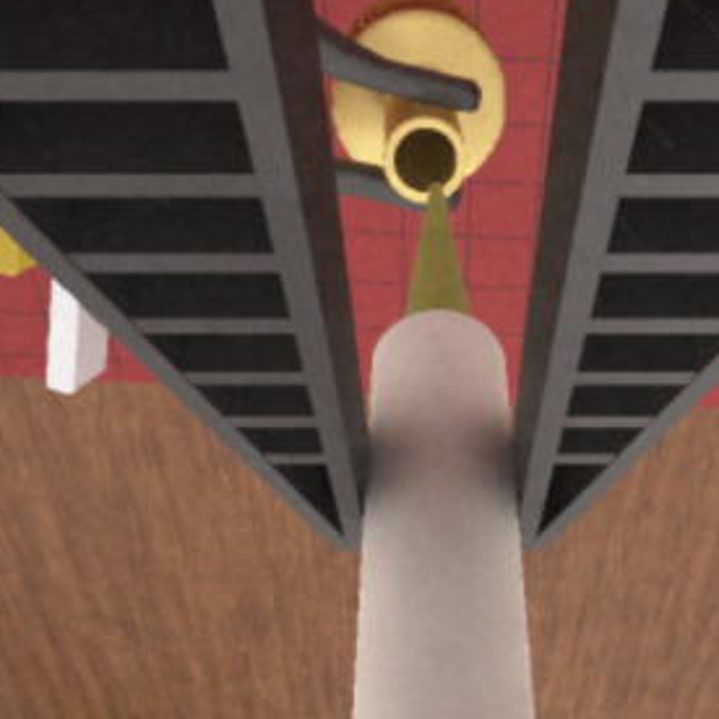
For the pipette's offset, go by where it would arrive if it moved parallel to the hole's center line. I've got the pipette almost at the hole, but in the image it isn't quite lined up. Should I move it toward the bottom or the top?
bottom

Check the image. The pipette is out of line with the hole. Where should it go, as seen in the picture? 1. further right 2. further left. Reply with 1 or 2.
2

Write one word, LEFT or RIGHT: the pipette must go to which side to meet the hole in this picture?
LEFT

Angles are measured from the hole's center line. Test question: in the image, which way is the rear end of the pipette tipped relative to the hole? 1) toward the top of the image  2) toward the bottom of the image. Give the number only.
2
